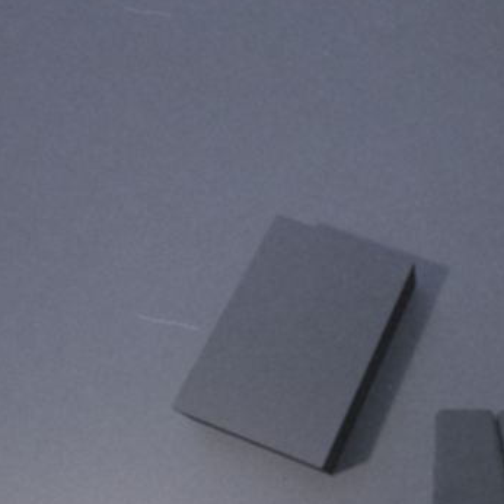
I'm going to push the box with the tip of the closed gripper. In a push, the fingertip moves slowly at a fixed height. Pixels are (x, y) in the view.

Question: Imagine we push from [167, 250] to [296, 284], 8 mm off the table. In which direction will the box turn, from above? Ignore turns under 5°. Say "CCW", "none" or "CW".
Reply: CW
